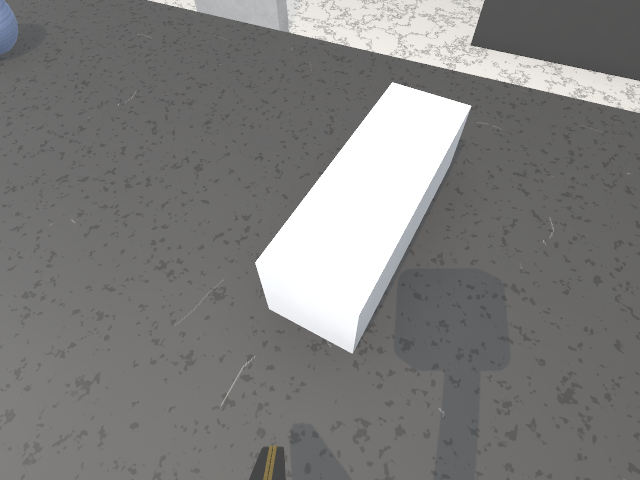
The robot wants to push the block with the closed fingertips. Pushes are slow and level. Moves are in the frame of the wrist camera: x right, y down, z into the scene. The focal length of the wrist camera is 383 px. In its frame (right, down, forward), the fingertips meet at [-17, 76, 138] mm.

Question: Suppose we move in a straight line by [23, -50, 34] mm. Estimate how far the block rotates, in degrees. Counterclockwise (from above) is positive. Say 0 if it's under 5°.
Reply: 0
